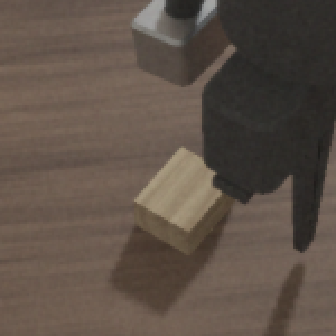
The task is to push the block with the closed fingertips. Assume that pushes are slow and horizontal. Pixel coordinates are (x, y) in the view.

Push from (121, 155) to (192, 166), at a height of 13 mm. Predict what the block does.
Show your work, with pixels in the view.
In the view, it goes mostly right.
The center of mass is at (185, 200). Projected to the push's height, it's at (185, 194).
The push's line passes above the center of mass.
Pushing right, above the center of mass, turns it clockwise.
Answer: It slides, and turns clockwise by about 25° (seen from above).
